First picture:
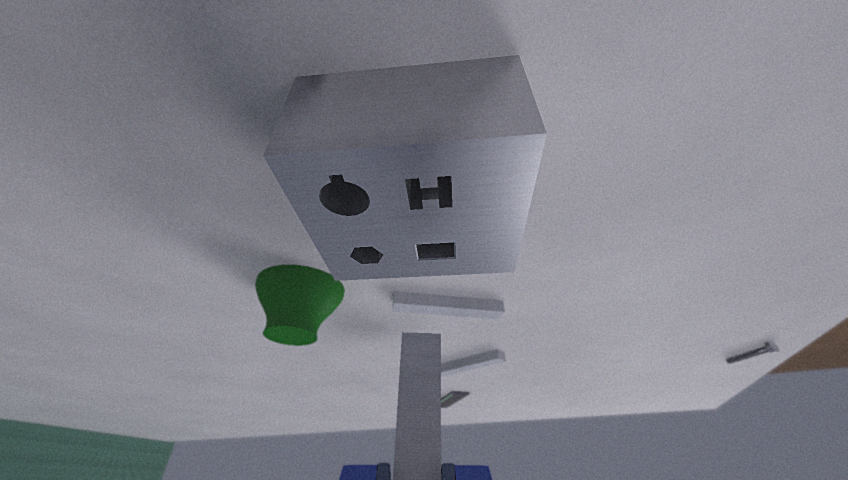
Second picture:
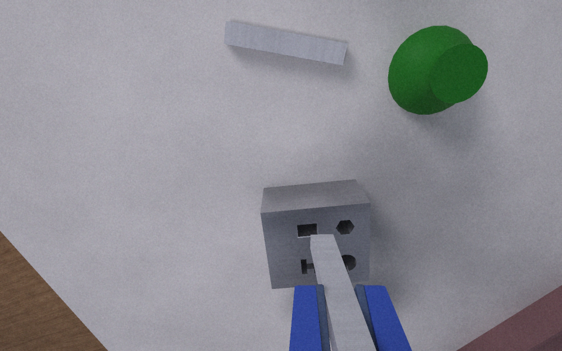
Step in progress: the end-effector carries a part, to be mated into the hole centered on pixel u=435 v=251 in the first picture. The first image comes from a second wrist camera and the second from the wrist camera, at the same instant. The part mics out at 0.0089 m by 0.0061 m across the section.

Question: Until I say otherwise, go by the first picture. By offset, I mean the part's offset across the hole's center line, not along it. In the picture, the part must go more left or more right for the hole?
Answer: More right
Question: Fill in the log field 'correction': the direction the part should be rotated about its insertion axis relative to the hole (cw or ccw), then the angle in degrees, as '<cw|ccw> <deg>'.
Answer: ccw 6
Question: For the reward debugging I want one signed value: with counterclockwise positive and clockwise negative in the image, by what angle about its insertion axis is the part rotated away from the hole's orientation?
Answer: -6°
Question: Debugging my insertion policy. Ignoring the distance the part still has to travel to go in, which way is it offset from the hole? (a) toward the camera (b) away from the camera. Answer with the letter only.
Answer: b
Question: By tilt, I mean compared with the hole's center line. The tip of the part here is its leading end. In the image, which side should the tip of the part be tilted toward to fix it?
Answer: Left
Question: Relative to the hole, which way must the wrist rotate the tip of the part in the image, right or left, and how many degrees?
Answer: Left, 2 degrees
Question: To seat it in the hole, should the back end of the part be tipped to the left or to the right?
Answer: right
